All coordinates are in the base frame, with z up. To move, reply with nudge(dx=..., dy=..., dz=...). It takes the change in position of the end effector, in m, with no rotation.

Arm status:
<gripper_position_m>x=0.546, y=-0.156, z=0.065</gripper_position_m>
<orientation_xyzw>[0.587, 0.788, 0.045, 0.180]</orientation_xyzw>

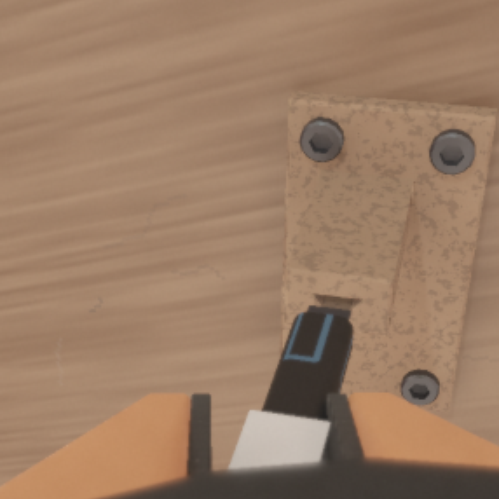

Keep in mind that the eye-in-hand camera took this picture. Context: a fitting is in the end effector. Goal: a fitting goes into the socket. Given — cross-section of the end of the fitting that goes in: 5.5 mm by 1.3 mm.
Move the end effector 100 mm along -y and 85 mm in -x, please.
nudge(dx=-0.085, dy=-0.100, dz=0.000)
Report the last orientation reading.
[0.587, 0.788, 0.045, 0.180]
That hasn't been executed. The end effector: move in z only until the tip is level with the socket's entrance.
nudge(dx=0.000, dy=0.000, dz=-0.007)
